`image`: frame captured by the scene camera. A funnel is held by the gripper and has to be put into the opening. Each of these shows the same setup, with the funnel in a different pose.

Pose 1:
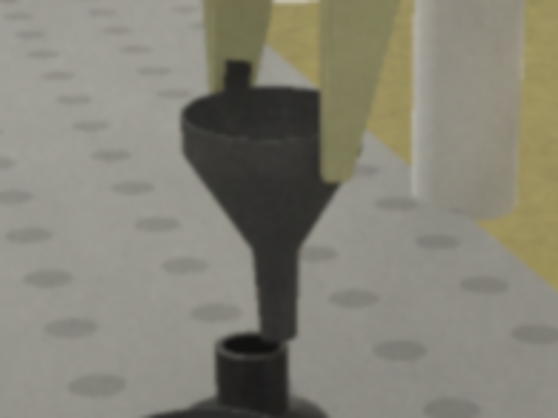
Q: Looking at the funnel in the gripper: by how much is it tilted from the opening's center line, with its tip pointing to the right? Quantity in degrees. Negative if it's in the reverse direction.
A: +1
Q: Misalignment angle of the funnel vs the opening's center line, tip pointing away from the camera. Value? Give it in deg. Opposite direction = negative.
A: +3
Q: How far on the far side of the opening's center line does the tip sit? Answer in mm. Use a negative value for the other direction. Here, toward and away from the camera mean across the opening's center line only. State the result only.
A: -1.6
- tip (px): (278, 334)
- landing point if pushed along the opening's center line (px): (278, 346)
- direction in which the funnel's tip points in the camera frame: [-0.02, 0.87, 0.48]

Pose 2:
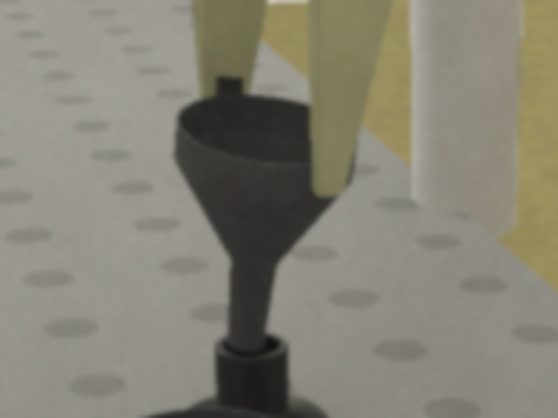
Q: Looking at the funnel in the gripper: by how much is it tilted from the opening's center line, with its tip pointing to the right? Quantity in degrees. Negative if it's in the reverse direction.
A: -7
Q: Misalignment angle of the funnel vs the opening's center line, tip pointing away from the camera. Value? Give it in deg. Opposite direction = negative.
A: +7
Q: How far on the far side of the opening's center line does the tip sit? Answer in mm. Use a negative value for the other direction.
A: -1.0
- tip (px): (245, 342)
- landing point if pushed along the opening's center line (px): (245, 346)
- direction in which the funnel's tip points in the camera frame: [-0.16, 0.84, 0.52]
